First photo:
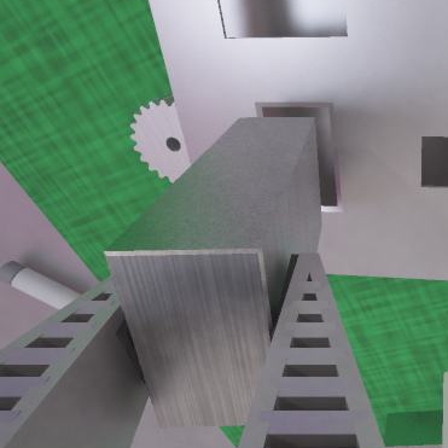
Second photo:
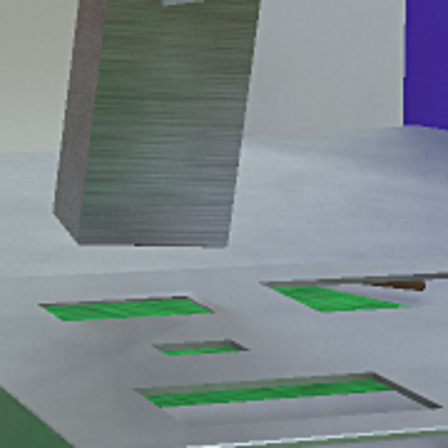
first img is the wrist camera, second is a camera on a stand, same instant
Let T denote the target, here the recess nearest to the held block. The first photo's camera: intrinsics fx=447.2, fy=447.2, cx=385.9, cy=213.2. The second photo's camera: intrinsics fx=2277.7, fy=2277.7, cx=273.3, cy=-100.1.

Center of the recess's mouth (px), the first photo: [300, 160]
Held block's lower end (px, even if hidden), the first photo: [283, 173]
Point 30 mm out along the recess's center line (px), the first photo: [273, 195]
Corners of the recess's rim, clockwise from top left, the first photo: [260, 107], [328, 107], [337, 207], [277, 205]
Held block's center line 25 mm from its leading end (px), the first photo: [269, 204]
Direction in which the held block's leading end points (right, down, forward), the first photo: [-0.04, -0.44, 0.90]
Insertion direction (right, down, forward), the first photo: [0.12, -0.48, 0.87]
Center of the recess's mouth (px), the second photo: [128, 305]
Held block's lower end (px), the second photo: [139, 231]
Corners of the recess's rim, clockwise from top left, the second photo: [37, 300], [186, 292], [220, 310], [66, 319]
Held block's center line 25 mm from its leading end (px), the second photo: [151, 134]
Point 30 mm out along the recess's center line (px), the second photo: [130, 185]
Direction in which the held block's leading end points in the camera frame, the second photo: [-0.13, 0.98, 0.15]
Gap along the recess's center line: 18.5 mm
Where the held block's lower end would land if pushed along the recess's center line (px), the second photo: [137, 305]
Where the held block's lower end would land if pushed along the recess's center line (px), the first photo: [299, 153]
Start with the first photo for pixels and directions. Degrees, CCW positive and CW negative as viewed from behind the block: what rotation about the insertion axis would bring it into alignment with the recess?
1.7°
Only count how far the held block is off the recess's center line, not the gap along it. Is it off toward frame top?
Yes
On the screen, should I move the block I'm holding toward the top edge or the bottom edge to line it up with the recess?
bottom
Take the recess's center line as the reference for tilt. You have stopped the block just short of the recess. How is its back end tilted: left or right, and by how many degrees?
Right, 9.5°
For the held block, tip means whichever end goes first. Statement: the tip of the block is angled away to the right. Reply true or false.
false
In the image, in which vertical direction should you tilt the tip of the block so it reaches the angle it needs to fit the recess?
Up
